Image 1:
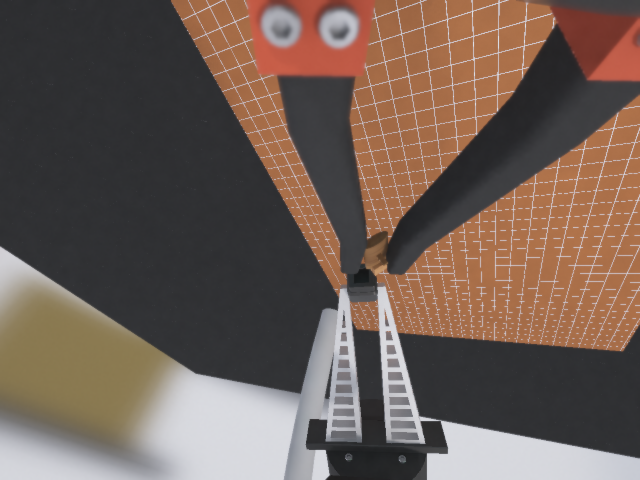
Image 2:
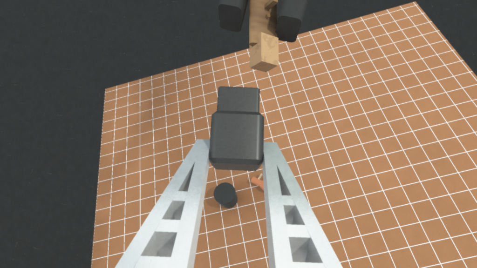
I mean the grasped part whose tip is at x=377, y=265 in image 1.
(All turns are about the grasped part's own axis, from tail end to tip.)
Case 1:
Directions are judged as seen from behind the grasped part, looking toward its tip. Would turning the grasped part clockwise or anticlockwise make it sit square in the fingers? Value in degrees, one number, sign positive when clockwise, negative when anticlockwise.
32.1
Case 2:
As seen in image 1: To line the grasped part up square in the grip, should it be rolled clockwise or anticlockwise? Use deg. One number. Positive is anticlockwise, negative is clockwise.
-32.1
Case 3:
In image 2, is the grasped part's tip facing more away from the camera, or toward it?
toward
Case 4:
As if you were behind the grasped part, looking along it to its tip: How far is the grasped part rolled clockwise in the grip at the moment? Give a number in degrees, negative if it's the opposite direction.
-32.1
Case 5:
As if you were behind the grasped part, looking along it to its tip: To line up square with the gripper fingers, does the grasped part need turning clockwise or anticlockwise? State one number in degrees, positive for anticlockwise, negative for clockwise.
-32.1
